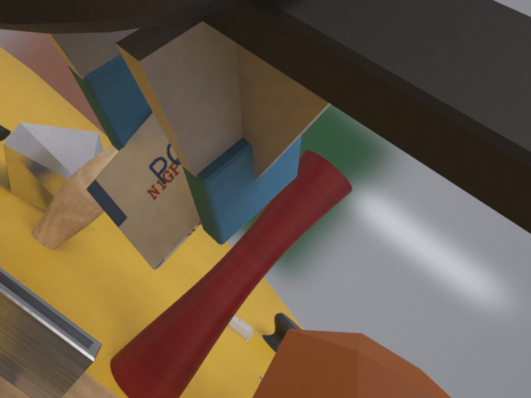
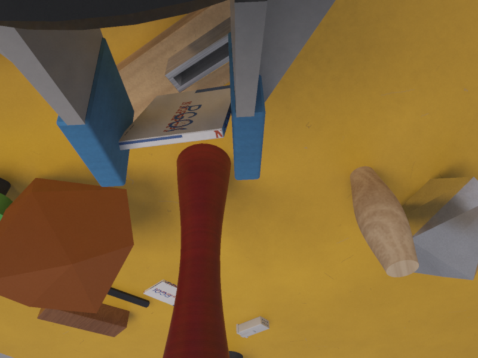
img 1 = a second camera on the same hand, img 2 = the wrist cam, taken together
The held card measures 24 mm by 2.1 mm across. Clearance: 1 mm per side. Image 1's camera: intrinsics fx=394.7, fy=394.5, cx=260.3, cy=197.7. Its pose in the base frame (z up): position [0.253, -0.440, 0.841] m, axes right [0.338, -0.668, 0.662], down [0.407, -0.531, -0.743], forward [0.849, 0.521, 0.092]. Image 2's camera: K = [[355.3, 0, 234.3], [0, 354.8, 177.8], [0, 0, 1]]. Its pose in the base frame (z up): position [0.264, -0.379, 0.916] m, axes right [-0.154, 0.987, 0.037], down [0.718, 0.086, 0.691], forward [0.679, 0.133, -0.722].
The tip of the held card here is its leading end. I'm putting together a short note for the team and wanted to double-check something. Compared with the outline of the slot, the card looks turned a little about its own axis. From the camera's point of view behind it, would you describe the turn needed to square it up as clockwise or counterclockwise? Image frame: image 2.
Counterclockwise
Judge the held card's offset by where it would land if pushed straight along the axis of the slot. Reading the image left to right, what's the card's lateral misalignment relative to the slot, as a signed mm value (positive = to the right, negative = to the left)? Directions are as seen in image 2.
-2.4 mm
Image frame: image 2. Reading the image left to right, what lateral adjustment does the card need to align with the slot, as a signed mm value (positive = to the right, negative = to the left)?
+2.4 mm
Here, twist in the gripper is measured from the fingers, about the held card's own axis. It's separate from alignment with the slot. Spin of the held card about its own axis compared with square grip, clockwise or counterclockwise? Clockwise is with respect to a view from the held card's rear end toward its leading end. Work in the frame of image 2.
Counterclockwise
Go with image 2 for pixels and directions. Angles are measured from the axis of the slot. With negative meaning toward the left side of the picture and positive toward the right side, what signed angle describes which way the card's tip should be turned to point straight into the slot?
-9.3°
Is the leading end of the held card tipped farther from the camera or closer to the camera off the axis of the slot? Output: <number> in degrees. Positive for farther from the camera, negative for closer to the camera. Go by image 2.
11.5
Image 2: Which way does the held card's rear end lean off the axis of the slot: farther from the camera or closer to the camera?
Closer
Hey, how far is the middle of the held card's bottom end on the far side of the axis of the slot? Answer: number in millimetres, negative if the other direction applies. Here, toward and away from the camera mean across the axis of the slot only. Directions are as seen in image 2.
-2.4
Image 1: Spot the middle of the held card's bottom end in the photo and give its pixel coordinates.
(121, 228)
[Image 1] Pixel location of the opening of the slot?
(44, 310)
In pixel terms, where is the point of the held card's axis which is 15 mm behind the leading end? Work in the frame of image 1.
(166, 179)
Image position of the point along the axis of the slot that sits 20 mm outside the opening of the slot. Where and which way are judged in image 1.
(108, 241)
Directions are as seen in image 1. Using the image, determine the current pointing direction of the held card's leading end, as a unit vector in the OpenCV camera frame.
[-0.69, 0.71, 0.16]
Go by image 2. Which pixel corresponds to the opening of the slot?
(206, 63)
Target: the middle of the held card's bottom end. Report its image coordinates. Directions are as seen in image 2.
(196, 93)
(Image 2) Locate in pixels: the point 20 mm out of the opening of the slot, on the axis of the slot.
(204, 92)
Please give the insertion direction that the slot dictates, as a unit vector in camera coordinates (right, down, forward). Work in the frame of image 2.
[-0.04, -0.69, 0.72]
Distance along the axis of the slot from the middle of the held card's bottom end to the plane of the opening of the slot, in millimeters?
24.7 mm
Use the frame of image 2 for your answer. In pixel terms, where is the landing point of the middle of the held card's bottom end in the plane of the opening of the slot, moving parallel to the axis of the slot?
(199, 55)
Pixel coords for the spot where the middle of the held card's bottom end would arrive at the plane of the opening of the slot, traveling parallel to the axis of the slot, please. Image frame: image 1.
(40, 316)
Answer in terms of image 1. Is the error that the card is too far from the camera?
No
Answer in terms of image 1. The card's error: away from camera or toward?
Toward the camera.
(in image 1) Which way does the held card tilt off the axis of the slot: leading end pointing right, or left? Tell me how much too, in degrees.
Right, 0.5 deg
